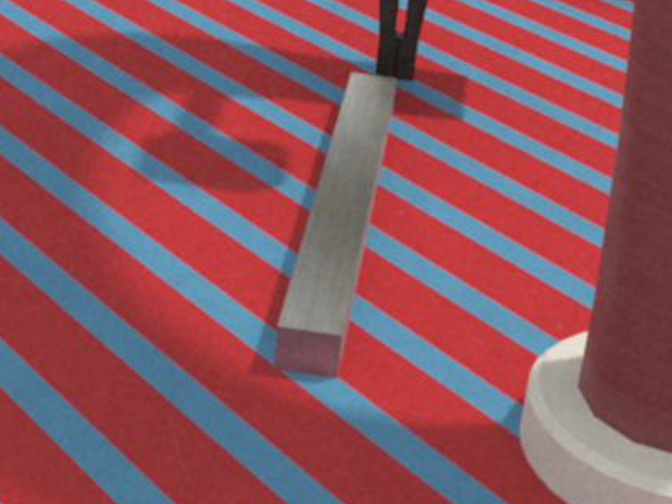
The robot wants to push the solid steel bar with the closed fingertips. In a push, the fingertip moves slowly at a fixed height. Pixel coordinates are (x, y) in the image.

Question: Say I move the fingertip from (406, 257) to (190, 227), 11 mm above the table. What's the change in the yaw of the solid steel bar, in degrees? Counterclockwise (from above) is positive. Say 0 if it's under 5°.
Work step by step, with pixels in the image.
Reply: In the image, it goes mostly left.
The center of mass is at (345, 198). Projected to the push's height, it's at (346, 193).
The push's line passes below the center of mass.
Pushing left, below the center of mass, turns it clockwise.
Answer: -34
